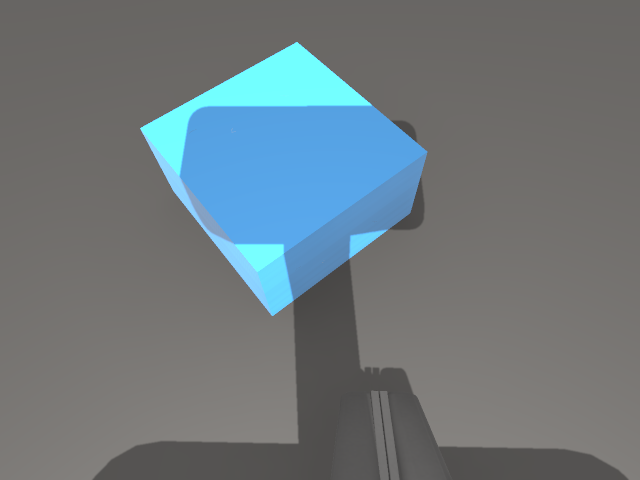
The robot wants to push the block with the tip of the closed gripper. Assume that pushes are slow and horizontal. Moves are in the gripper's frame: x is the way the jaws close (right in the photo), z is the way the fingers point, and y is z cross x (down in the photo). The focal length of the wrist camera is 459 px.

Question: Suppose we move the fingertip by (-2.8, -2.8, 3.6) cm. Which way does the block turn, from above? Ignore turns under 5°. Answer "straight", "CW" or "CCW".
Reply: CW

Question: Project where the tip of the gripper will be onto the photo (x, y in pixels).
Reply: (266, 220)

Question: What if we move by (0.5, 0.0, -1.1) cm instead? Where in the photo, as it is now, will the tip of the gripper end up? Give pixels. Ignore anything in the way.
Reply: (408, 440)

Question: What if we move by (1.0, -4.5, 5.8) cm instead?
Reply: (401, 137)
